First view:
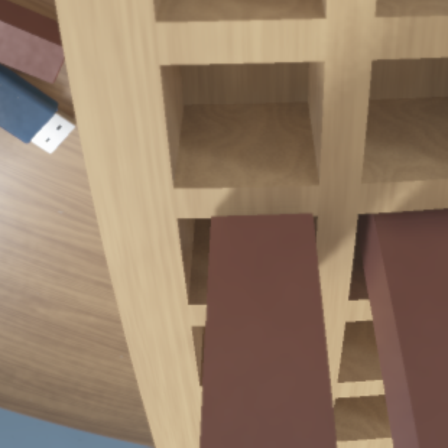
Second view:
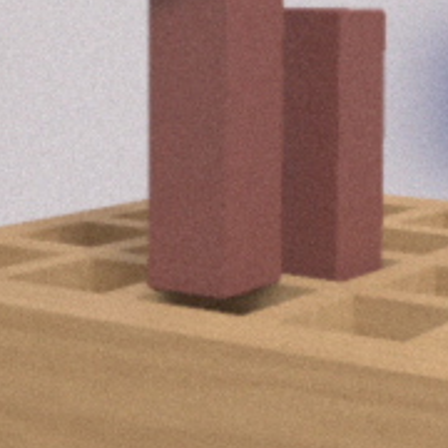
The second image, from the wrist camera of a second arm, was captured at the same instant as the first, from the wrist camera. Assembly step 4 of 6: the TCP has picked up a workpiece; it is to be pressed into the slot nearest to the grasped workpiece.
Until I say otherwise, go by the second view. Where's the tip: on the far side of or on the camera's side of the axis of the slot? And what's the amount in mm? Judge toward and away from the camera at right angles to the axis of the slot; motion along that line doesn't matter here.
5.1 mm to the far side
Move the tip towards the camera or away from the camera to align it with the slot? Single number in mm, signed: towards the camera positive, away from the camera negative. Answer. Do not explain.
+5.1
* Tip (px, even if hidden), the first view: (262, 246)
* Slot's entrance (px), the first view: (248, 264)
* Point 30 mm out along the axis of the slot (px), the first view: (249, 405)
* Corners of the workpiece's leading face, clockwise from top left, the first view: (215, 216), (308, 213), (306, 273), (221, 275)
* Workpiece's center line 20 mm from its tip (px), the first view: (265, 336)
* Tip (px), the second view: (214, 287)
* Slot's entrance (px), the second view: (228, 294)
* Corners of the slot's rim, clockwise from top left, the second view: (130, 298), (215, 274), (321, 289), (242, 316)
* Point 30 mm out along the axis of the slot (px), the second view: (229, 126)
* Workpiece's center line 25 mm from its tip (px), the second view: (215, 150)
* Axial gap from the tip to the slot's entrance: 0.2 mm
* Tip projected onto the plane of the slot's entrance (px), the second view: (214, 288)
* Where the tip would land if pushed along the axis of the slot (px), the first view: (262, 245)
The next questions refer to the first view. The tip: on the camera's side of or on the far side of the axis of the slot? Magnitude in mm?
4.9 mm to the camera's side
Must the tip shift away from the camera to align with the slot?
Yes
